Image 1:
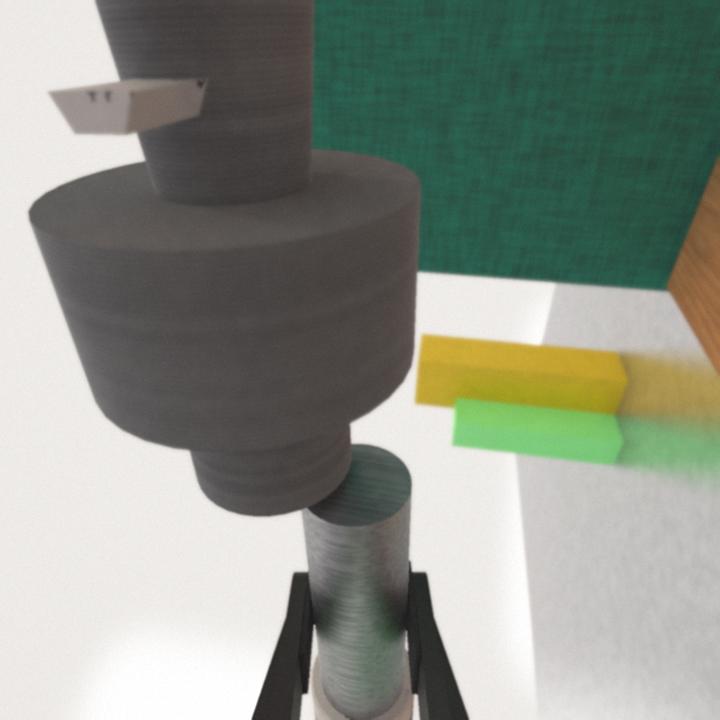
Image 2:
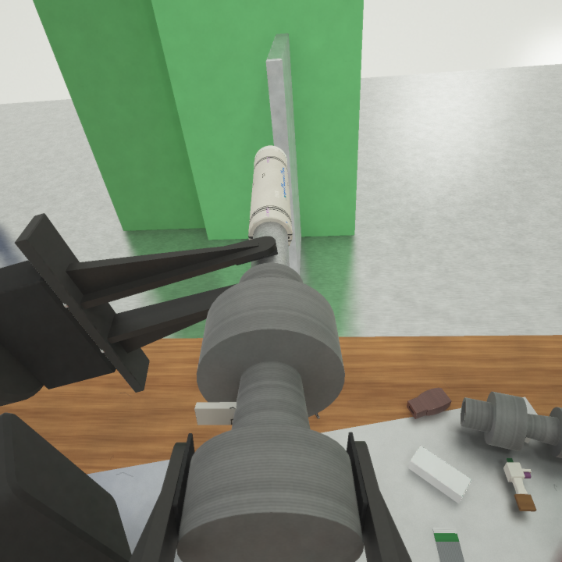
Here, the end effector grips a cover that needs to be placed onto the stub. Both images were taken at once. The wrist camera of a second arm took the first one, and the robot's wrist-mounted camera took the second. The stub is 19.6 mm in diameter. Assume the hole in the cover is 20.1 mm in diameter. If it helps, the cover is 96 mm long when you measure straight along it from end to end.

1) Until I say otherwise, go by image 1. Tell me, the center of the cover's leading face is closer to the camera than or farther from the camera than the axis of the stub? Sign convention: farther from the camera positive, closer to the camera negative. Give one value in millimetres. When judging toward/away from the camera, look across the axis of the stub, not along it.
6

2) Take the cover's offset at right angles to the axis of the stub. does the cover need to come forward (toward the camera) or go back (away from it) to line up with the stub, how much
forward, 6 mm
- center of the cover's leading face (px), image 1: [275, 458]
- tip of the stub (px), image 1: [355, 481]
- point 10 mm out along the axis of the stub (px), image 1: [353, 436]
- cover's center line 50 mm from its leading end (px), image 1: [232, 164]
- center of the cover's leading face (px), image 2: [271, 289]
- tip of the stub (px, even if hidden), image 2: [270, 312]
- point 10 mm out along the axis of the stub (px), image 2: [270, 328]
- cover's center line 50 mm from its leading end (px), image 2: [271, 387]
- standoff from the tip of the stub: 2 mm
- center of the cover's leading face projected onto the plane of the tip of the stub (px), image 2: [271, 286]
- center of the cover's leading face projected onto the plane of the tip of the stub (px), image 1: [276, 464]
